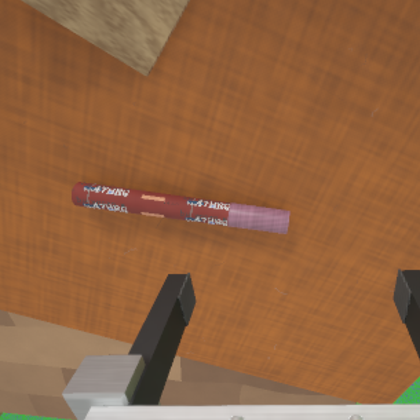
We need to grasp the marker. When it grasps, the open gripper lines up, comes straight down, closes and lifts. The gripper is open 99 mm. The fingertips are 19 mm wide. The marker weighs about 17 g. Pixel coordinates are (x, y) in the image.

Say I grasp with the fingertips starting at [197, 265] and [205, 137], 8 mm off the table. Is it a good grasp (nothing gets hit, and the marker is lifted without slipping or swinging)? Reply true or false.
true
